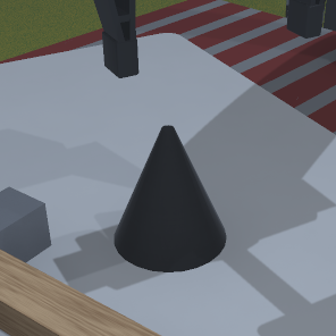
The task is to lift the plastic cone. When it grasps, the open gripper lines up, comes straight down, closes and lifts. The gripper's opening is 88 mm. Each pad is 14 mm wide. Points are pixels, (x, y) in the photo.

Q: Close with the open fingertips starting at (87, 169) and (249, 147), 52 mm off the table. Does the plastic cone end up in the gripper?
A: Yes.
